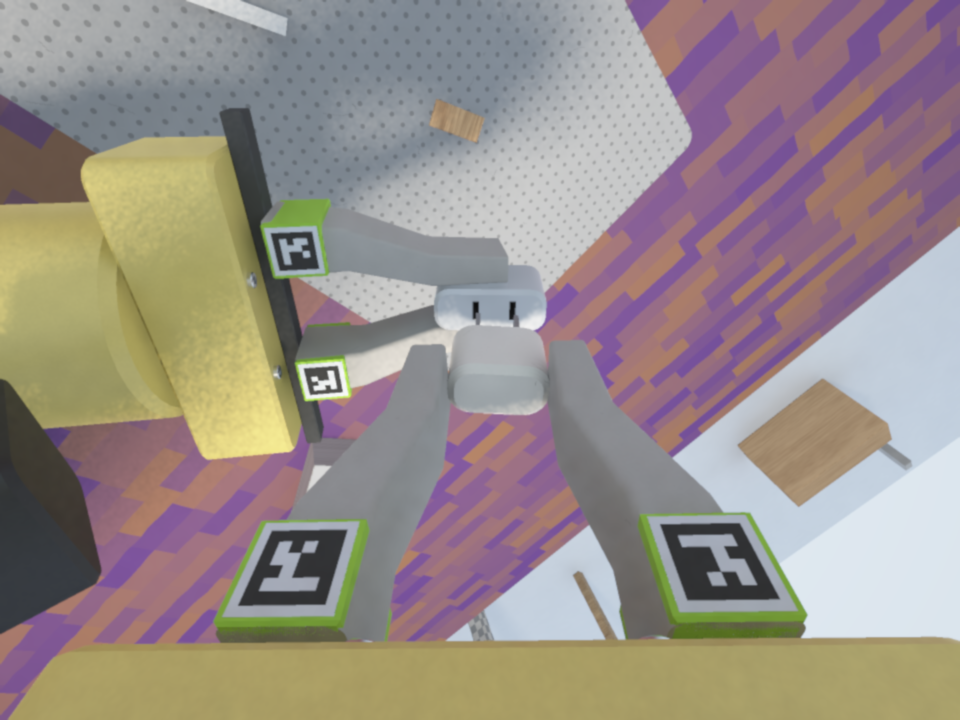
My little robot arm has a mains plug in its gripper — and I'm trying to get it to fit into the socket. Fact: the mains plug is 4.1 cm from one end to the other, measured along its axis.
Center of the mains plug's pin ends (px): (496, 321)
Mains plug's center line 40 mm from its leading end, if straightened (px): (498, 393)
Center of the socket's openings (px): (494, 310)
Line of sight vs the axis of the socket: 27°

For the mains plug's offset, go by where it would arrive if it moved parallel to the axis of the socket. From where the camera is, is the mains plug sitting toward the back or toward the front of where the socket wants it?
back

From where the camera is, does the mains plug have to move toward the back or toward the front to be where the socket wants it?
front
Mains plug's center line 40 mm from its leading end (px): (498, 393)
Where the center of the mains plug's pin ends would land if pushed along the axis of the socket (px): (496, 314)

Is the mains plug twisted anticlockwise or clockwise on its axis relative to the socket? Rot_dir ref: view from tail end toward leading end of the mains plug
Clockwise

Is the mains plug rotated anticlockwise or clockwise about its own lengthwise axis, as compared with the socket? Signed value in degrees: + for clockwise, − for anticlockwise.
3

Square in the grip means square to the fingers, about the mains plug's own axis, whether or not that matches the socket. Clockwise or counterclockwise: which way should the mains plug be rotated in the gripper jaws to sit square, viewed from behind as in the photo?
Counterclockwise

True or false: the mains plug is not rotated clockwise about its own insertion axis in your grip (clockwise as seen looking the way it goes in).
False

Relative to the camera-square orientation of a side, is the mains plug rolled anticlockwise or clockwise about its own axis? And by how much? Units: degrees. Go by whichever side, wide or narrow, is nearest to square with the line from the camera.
Clockwise, 5°
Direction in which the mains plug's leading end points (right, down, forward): [0.01, -0.55, 0.84]
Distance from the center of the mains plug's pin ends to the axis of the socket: 0.0017 m
